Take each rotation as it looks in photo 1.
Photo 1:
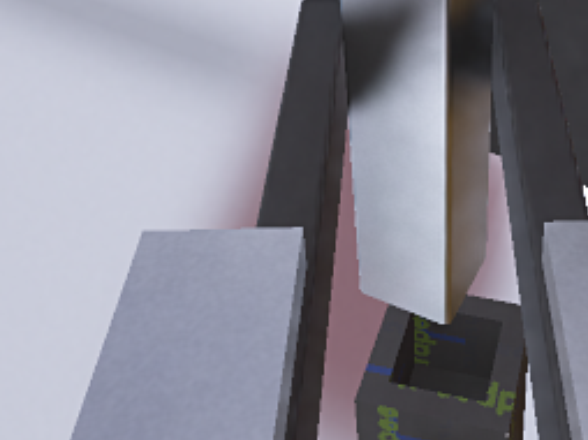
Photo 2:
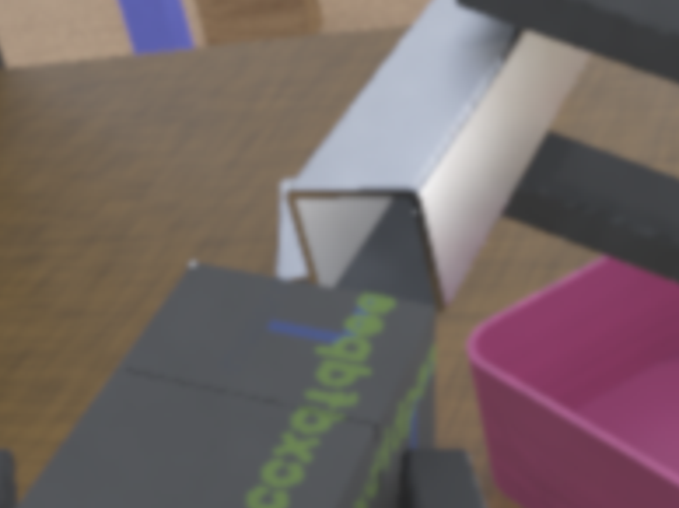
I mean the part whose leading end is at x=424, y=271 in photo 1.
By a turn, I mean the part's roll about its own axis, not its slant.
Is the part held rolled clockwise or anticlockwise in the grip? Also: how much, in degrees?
26 deg clockwise
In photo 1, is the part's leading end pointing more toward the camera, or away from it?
away
